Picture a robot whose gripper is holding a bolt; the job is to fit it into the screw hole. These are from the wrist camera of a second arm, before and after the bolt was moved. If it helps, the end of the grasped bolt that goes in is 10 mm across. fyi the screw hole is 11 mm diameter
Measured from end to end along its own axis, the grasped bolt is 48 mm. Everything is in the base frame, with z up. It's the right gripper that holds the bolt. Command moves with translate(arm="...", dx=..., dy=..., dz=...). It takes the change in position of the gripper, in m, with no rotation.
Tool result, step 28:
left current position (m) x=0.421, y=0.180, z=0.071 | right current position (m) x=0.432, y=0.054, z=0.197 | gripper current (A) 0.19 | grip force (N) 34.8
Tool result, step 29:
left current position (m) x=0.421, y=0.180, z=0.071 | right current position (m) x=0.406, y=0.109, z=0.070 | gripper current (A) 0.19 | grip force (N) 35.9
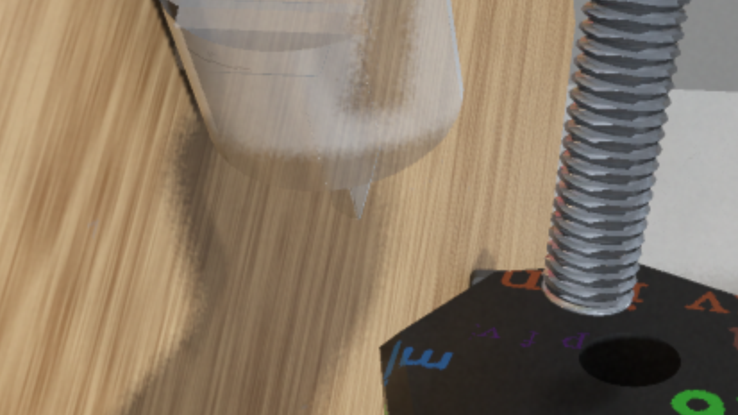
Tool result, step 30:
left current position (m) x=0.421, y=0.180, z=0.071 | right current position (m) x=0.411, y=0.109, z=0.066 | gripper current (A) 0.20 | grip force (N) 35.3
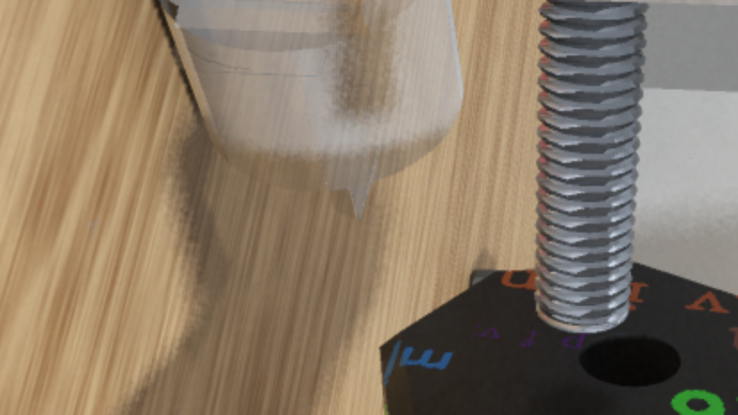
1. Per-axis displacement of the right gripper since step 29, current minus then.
x=0.005, y=0.000, z=-0.004
